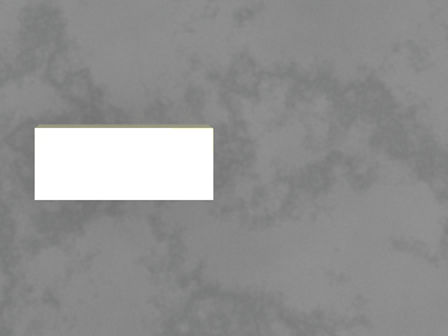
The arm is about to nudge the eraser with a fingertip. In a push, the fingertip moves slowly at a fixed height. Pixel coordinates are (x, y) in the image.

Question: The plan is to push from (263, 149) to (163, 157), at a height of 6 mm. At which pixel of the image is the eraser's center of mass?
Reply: (123, 161)

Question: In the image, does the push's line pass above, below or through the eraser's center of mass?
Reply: Through it

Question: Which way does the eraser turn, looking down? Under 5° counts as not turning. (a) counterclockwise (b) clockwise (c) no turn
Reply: c
